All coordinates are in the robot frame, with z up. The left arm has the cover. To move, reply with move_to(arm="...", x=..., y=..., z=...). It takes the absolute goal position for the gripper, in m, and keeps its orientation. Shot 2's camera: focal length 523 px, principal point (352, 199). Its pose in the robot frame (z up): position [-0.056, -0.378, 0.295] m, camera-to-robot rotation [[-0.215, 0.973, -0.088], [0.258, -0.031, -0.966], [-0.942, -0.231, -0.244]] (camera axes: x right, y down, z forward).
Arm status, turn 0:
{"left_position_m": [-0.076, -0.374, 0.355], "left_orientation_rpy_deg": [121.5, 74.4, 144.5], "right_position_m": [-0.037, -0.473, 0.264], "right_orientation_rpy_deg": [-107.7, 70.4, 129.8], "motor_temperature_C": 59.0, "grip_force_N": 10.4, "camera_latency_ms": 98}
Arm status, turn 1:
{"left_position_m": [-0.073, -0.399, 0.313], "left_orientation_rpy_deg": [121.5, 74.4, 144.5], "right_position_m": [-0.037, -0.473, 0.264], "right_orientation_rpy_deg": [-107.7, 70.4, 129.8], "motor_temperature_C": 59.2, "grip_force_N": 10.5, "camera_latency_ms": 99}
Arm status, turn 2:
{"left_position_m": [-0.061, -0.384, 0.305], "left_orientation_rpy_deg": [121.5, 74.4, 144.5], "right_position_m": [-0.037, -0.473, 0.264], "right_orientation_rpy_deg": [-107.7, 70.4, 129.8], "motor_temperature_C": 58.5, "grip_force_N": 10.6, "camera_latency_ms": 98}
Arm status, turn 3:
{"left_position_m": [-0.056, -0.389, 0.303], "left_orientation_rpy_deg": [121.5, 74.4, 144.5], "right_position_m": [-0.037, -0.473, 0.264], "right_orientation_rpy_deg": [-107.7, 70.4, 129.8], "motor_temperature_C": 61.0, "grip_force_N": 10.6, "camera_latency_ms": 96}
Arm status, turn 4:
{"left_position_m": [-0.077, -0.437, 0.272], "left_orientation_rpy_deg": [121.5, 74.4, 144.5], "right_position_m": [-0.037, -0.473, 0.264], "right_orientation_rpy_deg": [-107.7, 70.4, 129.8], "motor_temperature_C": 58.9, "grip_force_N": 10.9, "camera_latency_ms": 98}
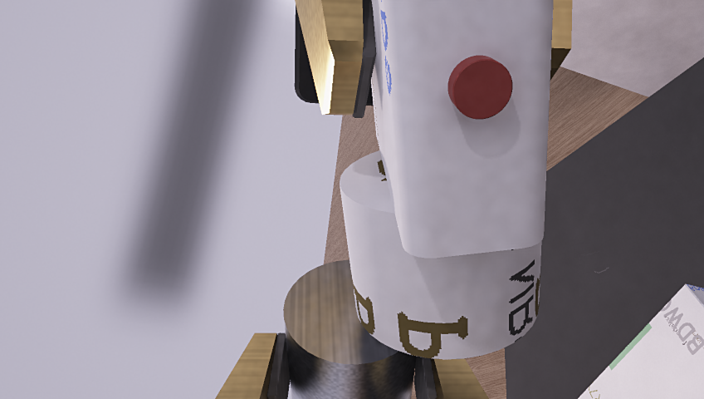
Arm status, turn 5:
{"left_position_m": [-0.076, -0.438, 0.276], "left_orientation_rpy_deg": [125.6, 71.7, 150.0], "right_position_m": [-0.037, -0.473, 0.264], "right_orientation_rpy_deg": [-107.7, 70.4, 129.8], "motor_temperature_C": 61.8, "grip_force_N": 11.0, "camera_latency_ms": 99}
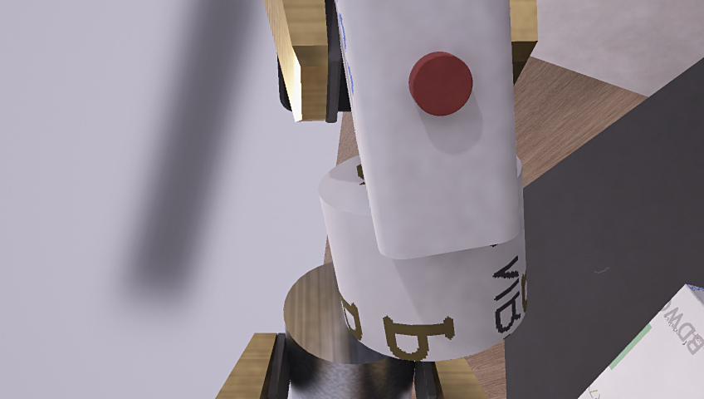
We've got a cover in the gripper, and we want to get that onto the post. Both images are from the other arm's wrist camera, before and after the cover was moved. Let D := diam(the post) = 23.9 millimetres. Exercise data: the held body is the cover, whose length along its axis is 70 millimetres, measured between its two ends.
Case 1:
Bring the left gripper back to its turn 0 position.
move_to(arm="left", x=-0.076, y=-0.374, z=0.355)
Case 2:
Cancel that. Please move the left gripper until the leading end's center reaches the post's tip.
move_to(arm="left", x=-0.072, y=-0.449, z=0.285)
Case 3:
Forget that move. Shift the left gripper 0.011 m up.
move_to(arm="left", x=-0.076, y=-0.438, z=0.287)
